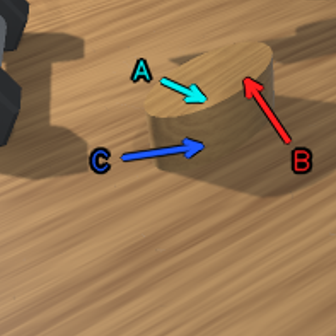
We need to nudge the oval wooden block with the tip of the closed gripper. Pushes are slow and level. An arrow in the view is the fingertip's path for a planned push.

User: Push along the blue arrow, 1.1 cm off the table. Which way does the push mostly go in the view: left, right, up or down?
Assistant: right

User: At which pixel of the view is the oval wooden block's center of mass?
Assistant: (213, 103)

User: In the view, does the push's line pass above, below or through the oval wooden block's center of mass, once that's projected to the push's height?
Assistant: Below it

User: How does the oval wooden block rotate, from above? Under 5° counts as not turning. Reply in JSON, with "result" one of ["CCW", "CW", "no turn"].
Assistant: {"result": "CCW"}
